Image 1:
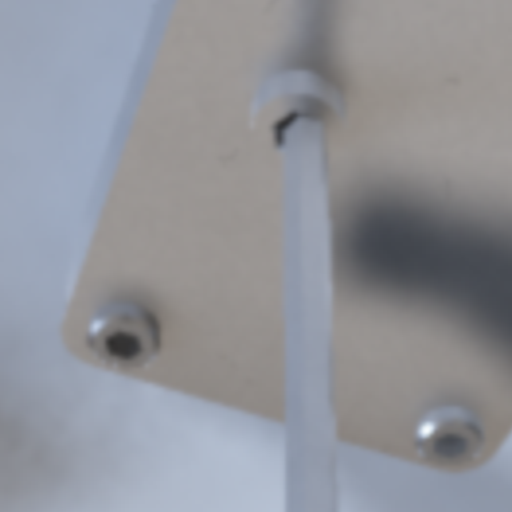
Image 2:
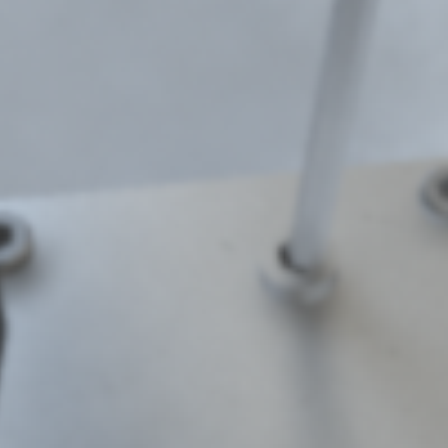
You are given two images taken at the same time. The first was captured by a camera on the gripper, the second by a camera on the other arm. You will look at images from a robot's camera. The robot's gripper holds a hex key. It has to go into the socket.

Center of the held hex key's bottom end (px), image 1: [305, 133]
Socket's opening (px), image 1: [297, 135]
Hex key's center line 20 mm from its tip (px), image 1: [308, 303]
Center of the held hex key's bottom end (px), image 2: [305, 256]
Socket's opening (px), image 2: [298, 254]
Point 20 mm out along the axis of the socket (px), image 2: [304, 107]
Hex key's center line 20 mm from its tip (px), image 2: [334, 108]
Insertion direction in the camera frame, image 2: [-0.03, 0.65, 0.76]
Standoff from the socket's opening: 0.3 mm
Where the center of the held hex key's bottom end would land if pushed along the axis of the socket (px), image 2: [305, 258]
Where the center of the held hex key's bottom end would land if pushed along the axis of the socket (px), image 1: [305, 131]

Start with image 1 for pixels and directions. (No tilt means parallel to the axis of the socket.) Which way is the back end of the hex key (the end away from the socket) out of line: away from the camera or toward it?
Toward it

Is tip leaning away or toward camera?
away

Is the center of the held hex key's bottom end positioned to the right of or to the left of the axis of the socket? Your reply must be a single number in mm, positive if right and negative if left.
0.6

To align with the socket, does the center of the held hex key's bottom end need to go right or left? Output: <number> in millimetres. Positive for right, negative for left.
-0.6

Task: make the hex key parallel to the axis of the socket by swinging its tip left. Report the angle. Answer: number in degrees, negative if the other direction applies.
-2

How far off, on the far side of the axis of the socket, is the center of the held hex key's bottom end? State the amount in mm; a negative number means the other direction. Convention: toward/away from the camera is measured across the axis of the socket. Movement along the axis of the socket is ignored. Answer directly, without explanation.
-0.4
